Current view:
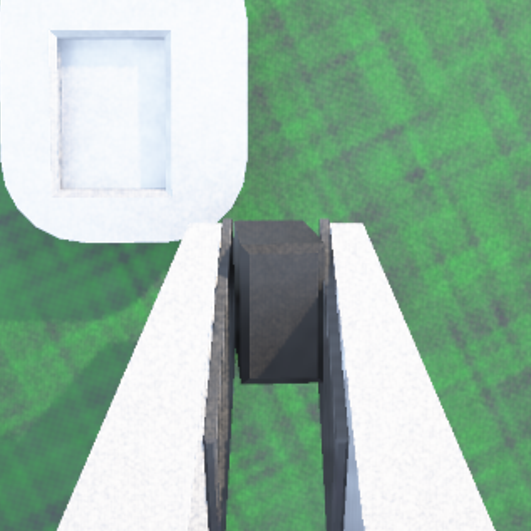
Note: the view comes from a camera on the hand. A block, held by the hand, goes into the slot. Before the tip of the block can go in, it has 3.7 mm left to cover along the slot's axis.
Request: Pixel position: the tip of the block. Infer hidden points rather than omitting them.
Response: (267, 276)

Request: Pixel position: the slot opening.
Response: (110, 114)

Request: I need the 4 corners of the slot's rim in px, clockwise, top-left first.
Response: (55, 36), (164, 37), (165, 190), (57, 190)

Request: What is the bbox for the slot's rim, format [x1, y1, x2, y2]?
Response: [55, 36, 165, 190]

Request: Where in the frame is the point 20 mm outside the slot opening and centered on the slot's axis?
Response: (83, 113)

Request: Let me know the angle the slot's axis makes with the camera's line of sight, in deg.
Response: 8°

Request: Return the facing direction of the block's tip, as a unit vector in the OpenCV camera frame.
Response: [-0.08, -0.08, 0.99]

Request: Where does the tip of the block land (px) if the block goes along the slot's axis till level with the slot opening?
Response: (267, 271)

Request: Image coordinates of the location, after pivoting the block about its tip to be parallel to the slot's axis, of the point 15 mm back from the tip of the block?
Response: (271, 300)

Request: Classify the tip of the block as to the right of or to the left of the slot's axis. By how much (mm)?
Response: right, 20.0 mm

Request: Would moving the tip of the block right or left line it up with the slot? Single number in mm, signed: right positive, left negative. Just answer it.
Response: -20.0

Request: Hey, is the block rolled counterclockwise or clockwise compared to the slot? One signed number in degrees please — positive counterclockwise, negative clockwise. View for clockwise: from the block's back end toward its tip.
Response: 0

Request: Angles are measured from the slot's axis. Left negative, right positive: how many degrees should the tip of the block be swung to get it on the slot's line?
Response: 3°

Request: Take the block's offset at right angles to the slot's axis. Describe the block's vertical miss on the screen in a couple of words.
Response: Too far down
